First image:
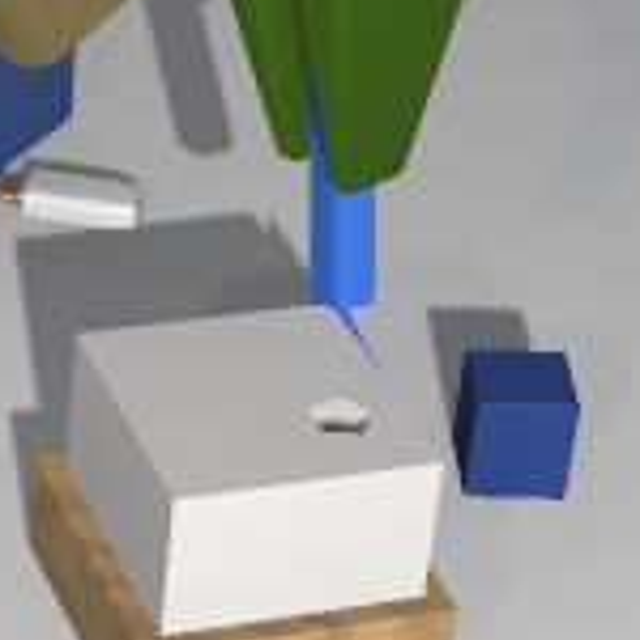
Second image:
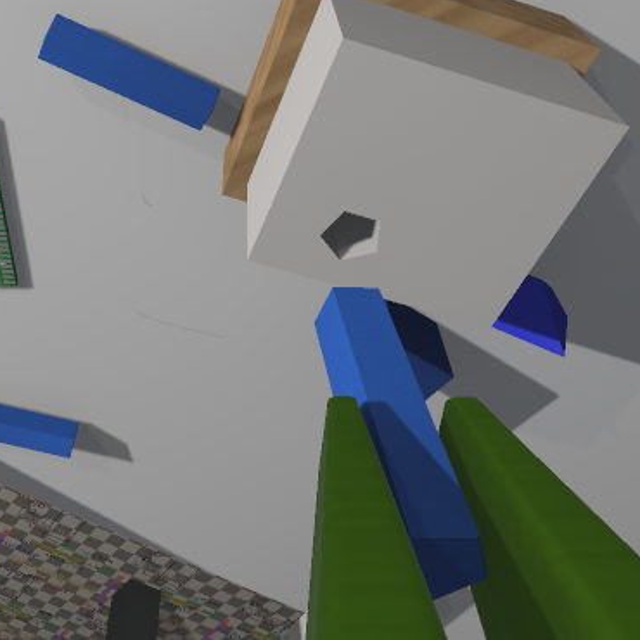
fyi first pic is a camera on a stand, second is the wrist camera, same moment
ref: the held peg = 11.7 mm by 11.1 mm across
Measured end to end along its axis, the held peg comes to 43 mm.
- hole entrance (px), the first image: (341, 416)
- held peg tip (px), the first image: (344, 294)
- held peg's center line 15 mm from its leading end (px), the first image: (345, 218)
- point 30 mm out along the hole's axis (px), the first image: (359, 274)
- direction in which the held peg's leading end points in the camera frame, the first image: [0.02, 0.82, 0.57]
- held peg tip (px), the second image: (351, 312)
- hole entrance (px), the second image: (352, 236)
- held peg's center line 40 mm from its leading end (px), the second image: (427, 539)
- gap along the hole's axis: 31 mm
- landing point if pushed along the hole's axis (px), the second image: (332, 206)
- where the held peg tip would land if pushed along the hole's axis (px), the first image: (326, 440)
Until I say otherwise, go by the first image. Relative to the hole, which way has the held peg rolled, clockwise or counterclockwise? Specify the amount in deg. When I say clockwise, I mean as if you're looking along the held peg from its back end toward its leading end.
counterclockwise, 16°
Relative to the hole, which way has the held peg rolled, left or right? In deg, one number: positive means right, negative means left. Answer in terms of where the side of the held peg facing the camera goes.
+16
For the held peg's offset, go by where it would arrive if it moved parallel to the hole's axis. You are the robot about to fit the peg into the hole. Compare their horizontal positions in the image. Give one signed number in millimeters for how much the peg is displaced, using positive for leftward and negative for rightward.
+2 mm
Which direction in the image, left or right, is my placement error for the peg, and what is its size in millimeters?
Left, 2 mm
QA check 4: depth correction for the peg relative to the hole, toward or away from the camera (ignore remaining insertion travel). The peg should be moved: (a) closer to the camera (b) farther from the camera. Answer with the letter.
b
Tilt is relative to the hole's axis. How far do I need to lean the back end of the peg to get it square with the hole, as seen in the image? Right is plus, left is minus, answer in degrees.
6°
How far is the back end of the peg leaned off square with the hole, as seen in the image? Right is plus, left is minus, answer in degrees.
-6°
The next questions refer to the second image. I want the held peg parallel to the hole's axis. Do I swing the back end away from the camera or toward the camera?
away
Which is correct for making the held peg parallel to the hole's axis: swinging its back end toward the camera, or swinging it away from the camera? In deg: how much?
away, 2°
